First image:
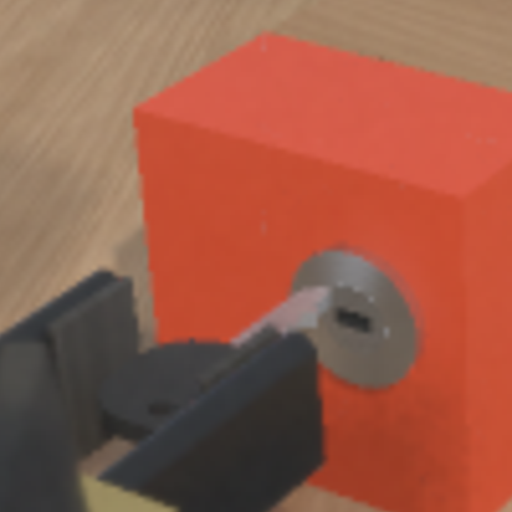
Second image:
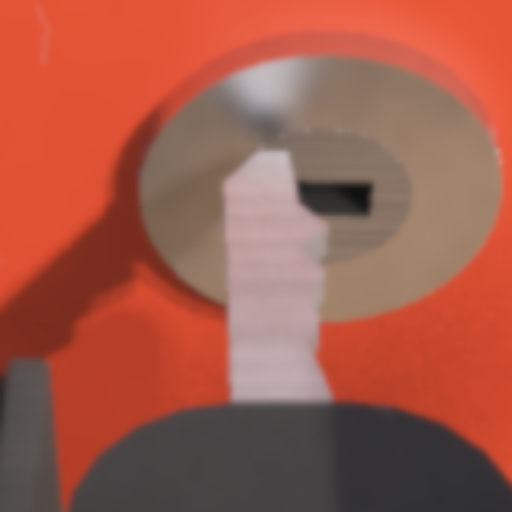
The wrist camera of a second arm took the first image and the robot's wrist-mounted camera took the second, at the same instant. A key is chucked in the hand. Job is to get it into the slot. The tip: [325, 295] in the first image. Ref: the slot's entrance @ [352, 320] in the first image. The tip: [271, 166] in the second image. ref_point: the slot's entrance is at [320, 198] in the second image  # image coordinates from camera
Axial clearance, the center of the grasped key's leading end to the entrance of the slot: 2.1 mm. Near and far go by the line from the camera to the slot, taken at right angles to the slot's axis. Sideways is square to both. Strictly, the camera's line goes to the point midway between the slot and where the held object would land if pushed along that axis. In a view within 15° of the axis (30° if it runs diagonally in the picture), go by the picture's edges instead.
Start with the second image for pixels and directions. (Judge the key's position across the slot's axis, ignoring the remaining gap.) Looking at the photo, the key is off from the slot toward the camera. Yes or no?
Yes

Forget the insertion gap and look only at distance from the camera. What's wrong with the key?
Too close to the camera.

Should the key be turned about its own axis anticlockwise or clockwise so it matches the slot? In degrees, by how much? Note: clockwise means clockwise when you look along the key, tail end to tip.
1° clockwise

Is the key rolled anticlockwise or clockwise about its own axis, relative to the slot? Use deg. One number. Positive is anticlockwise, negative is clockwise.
1

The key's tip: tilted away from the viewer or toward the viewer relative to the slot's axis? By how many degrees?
1° away

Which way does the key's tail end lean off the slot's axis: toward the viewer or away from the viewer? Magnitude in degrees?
1° toward

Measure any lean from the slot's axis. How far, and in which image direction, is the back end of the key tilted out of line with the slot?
2° to the right
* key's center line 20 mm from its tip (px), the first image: [251, 351]
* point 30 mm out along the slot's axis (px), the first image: [238, 410]
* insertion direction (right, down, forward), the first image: [0.49, -0.44, 0.75]
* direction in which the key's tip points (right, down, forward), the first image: [0.46, -0.42, 0.78]
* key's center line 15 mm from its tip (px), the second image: [282, 332]
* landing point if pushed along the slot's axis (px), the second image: [271, 145]
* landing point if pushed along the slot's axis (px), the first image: [333, 289]
